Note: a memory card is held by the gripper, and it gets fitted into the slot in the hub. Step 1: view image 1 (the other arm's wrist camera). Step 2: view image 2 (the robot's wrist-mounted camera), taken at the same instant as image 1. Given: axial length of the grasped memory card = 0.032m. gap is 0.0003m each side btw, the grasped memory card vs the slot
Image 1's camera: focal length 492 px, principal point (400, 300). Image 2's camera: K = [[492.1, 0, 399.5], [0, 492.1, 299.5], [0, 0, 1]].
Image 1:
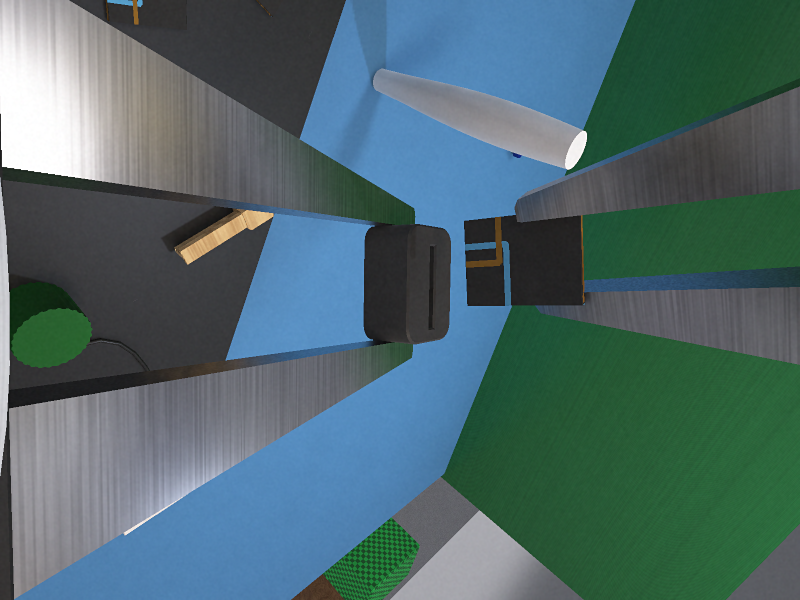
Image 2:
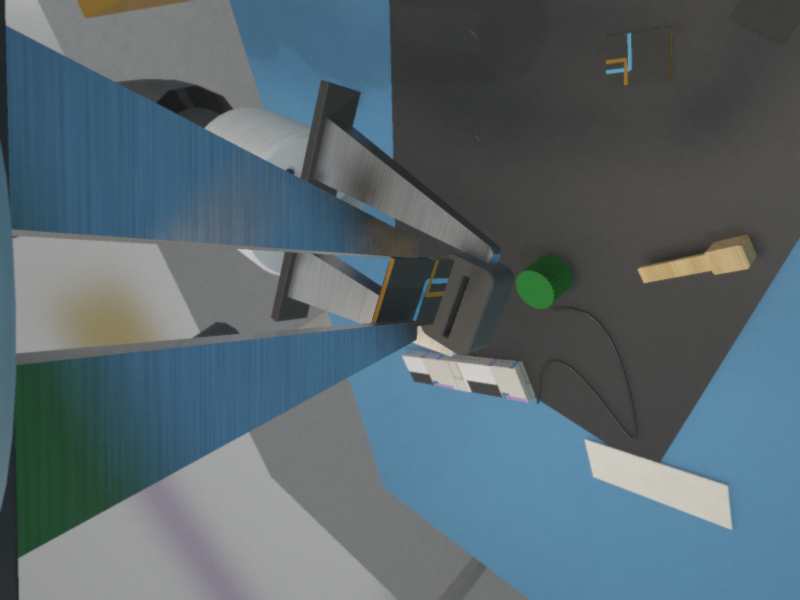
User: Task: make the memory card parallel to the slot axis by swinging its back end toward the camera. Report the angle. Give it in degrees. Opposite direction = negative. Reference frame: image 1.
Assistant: -1
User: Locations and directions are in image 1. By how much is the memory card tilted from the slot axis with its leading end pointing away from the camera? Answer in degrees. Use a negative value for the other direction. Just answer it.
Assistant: 1
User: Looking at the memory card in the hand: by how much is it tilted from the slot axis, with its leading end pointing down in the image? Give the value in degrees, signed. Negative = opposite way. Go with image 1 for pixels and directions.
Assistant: 3
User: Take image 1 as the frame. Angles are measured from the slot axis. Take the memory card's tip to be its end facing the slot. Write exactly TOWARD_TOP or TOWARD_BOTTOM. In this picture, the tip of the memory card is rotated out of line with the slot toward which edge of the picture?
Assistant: TOWARD_BOTTOM
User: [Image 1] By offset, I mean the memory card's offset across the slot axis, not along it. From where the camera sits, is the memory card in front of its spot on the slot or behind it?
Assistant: in front
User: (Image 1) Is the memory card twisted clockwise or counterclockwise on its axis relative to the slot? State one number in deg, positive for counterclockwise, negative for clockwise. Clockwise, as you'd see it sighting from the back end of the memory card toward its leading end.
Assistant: 2
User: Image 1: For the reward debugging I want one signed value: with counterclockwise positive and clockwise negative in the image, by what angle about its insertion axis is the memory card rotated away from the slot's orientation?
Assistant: 2°
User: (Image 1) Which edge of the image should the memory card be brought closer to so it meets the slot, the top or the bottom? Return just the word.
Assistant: bottom
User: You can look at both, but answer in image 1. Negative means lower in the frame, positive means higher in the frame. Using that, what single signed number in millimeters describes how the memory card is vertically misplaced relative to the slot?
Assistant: +7.1 mm
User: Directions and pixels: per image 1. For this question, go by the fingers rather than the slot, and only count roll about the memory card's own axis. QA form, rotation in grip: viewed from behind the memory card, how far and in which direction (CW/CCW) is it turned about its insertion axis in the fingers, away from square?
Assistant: 22° CW
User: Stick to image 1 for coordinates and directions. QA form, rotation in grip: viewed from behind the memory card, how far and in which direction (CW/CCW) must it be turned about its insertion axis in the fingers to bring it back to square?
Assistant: 22° CCW
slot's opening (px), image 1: (432, 287)
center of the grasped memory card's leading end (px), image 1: (467, 263)
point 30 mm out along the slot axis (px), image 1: (529, 290)
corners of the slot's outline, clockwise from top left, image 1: (431, 245), (435, 246), (434, 327), (429, 328)
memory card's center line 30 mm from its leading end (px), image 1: (574, 257)
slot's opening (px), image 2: (455, 306)
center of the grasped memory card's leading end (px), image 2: (441, 291)
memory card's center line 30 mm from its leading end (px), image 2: (385, 295)
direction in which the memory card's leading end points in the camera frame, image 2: [0.63, -0.05, 0.78]
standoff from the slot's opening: 11.7 mm
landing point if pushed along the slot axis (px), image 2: (459, 288)
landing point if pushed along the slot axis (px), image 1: (431, 263)
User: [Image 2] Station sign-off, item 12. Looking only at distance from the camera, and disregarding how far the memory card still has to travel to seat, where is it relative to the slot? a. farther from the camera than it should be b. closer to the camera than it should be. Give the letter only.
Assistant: b
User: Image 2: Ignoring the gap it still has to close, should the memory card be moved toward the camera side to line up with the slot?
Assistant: No
